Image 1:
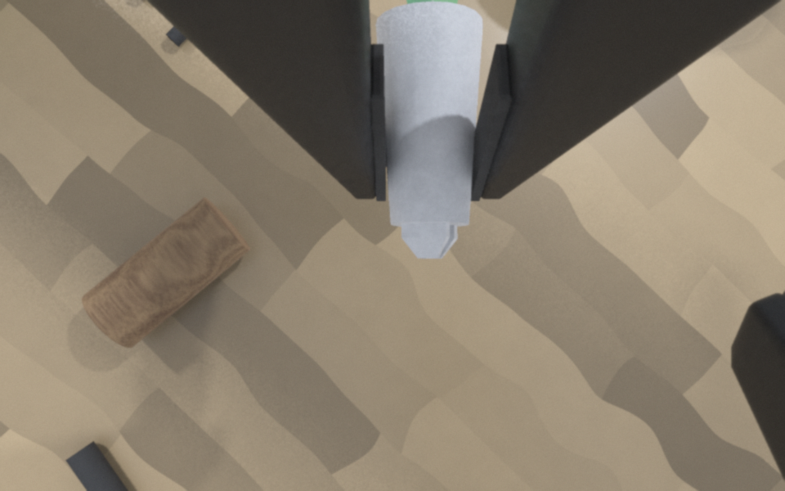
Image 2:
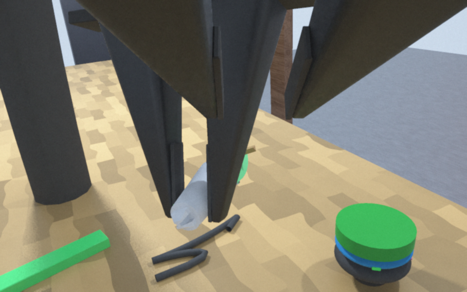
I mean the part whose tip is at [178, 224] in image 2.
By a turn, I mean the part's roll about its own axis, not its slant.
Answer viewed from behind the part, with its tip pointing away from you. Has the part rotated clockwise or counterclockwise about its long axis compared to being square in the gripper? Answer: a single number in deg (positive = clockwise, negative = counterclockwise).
19
